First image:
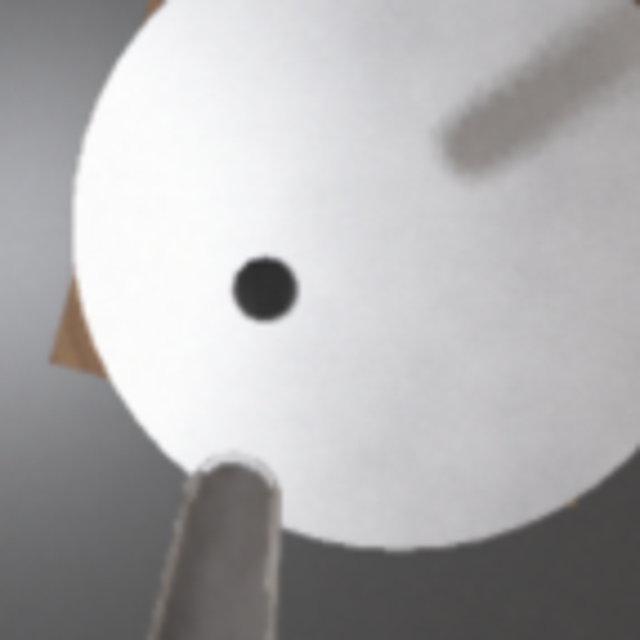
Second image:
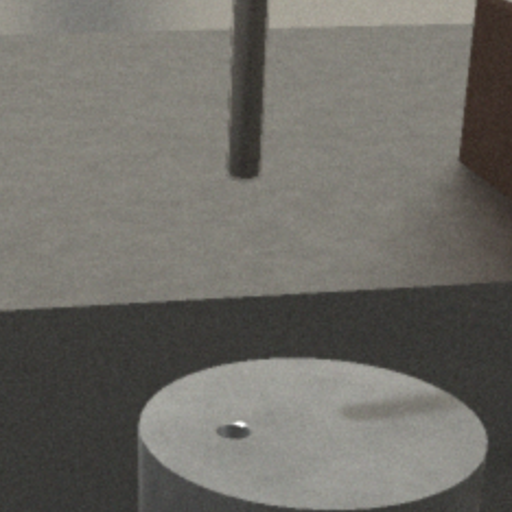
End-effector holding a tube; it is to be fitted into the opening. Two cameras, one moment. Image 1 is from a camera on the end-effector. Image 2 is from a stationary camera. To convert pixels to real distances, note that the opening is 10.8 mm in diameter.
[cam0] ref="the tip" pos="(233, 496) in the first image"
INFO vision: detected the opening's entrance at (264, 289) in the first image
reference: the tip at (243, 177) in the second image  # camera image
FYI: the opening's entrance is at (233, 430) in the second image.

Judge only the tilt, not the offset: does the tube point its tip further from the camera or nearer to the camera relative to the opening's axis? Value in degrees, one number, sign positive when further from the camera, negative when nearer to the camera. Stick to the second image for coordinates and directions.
0
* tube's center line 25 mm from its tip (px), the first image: (214, 622)
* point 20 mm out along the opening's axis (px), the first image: (259, 325)
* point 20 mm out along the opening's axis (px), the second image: (236, 371)
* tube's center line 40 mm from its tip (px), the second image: (249, 32)
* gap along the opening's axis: 0.0800 m
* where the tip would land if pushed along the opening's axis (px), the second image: (233, 430)
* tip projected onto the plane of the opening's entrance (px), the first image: (264, 289)
